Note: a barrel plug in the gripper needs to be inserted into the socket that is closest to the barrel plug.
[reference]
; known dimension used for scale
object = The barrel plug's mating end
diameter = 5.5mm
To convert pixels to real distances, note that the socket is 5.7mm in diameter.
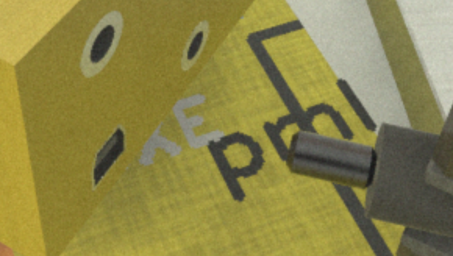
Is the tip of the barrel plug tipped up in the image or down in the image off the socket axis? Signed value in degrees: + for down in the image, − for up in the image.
13

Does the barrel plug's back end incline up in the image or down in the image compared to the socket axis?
up

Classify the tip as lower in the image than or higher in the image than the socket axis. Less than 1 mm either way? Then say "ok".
lower

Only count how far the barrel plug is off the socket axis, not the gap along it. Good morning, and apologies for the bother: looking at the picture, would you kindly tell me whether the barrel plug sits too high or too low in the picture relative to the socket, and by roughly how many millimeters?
Too low, by 2.0 mm

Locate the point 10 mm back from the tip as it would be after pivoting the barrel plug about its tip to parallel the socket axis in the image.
(361, 184)

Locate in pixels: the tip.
(289, 150)

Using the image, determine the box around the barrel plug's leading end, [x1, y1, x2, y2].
[285, 135, 292, 165]

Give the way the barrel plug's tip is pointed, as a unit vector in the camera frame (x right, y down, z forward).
[-0.98, -0.20, 0.09]

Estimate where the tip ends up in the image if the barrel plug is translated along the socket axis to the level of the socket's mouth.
(99, 58)

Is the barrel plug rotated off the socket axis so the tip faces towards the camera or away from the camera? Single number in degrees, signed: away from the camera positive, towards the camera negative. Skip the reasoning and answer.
-9

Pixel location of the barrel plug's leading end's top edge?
(292, 135)

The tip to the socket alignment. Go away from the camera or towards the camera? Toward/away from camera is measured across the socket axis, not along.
towards

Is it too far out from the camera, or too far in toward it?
Too far out from the camera, 1.3 mm.

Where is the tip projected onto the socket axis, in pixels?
(293, 134)

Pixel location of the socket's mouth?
(102, 44)

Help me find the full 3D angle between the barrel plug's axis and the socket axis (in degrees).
16
